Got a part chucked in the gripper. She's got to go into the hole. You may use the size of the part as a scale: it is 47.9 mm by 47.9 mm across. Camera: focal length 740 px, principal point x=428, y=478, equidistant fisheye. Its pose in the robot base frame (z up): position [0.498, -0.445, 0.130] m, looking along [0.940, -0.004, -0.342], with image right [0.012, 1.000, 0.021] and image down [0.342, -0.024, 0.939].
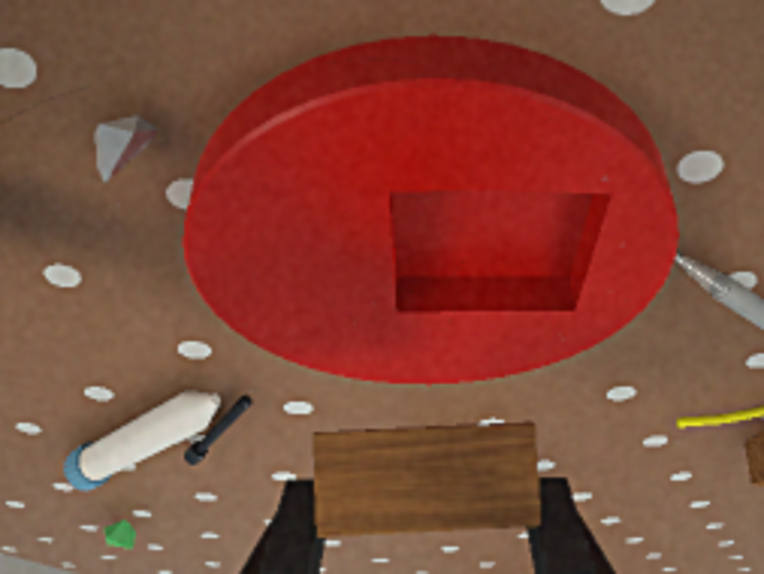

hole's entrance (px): x=493, y=257
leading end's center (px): x=423, y=438
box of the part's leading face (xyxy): [315, 421, 532, 451]
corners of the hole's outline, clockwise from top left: x=388, y=191, x=611, y=194, x=574, y=311, x=396, y=312
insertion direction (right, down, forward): [-0.02, -0.94, 0.34]
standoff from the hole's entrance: 42.5 mm
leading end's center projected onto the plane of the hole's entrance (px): x=420, y=294
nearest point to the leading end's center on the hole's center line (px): x=505, y=408
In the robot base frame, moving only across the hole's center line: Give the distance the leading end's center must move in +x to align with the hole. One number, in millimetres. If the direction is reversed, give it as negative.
-16.0
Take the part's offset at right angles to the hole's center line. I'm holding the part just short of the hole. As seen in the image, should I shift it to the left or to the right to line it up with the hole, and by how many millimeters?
To the right, 19.6 mm
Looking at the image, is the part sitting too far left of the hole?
Yes
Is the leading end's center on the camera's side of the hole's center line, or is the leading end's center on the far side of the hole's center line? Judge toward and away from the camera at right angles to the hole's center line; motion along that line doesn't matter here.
far side
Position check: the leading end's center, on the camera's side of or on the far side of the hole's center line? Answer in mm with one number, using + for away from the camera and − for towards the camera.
15.1
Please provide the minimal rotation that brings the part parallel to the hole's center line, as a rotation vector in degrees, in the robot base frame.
[2, -17, 0]
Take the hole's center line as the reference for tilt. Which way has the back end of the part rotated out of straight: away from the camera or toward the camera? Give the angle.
Away from the camera, 17°
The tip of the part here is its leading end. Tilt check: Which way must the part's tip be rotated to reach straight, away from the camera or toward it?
The tip must be rotated 17° away from the camera.
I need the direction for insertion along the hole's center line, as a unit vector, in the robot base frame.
[0.00, 0.00, -1.00]
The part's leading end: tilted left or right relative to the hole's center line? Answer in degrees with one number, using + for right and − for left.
-1
